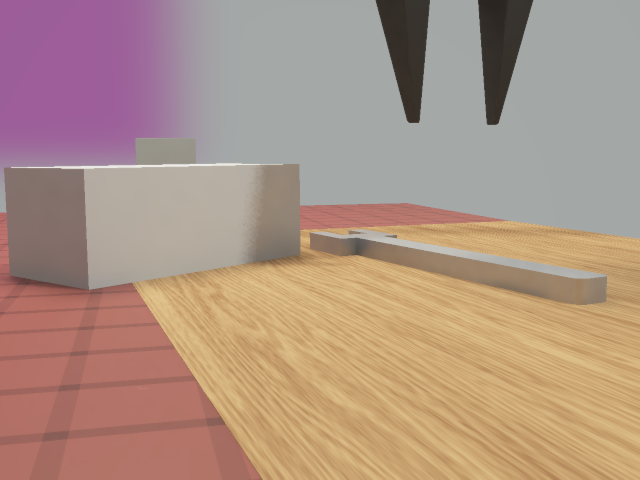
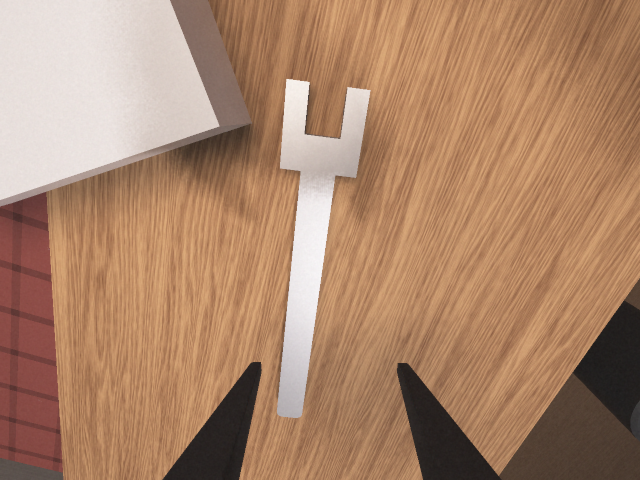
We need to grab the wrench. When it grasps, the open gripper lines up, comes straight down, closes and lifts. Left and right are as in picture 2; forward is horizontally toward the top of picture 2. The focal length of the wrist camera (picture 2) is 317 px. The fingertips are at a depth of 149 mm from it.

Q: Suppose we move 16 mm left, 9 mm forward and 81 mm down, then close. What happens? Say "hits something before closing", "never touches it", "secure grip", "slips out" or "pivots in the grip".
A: secure grip
